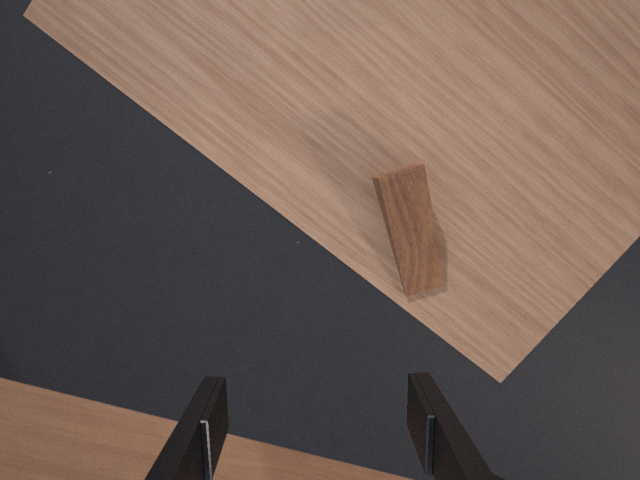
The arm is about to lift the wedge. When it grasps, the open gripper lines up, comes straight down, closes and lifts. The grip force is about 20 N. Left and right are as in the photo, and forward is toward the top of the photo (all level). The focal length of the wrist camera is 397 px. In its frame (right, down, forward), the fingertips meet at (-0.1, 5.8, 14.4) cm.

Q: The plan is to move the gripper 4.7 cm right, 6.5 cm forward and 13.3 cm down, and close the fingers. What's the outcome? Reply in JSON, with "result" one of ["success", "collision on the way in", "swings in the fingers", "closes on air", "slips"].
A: {"result": "success"}

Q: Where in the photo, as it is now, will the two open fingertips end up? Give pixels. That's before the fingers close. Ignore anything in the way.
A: (337, 193) and (435, 192)

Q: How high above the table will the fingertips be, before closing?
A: 0.2 cm

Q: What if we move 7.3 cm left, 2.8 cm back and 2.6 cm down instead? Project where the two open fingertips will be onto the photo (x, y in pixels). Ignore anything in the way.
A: (75, 427) and (224, 424)

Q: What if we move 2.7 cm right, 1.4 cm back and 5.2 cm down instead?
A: (306, 366) and (436, 363)
